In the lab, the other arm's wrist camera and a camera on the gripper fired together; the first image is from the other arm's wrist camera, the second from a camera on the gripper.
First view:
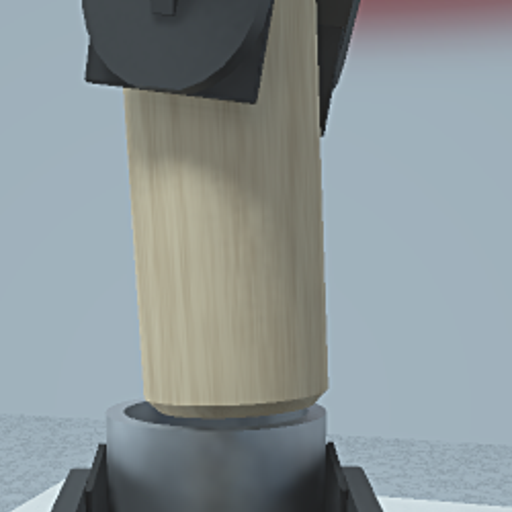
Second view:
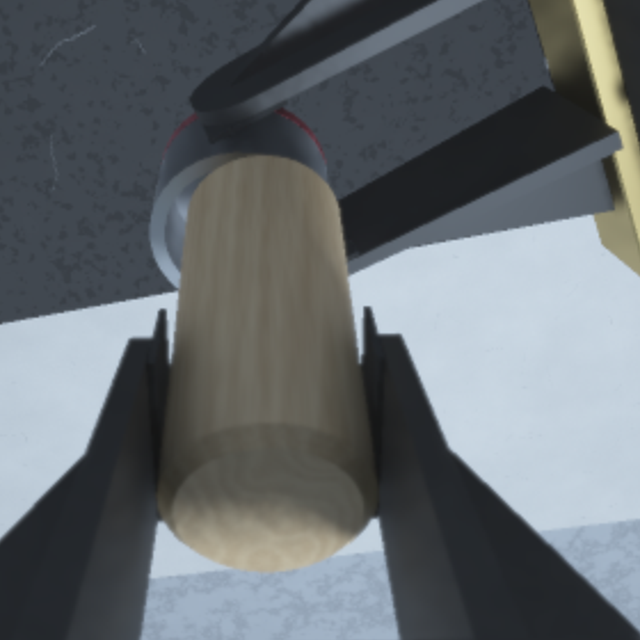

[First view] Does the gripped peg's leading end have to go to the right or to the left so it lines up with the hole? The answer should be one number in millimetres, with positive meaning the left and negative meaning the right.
+3

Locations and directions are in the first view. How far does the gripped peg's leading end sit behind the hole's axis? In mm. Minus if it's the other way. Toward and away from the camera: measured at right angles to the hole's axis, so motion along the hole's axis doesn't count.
-5

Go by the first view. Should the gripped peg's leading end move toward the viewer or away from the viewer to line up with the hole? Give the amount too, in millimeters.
Away, 5 mm

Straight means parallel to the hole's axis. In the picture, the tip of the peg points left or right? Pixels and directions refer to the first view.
right

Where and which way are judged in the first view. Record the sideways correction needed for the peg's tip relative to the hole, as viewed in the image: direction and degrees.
Left, 3°

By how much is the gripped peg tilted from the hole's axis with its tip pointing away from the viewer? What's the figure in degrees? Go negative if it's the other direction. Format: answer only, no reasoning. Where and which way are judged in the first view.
-1
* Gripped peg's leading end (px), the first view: (236, 405)
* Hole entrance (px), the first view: (216, 409)
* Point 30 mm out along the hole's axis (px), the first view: (215, 207)
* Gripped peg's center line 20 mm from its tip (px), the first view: (229, 265)
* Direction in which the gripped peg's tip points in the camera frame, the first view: [0.05, 0.99, 0.15]
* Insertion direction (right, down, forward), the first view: [0.00, 0.98, 0.17]
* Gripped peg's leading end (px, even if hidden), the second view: (263, 216)
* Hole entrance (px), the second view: (242, 236)
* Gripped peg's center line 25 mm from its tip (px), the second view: (264, 304)
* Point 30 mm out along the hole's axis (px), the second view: (240, 337)
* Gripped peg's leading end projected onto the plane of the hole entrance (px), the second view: (263, 212)
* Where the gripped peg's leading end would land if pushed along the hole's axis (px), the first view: (236, 415)

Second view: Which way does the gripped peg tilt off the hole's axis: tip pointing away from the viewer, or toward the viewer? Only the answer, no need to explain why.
Toward

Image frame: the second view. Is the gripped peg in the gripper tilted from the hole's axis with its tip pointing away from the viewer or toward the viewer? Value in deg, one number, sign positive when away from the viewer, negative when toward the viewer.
-3

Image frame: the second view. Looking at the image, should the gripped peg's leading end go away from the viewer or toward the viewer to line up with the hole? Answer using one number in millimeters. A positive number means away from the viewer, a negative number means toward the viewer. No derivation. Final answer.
+5

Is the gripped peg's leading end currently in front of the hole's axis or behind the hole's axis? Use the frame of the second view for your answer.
In front
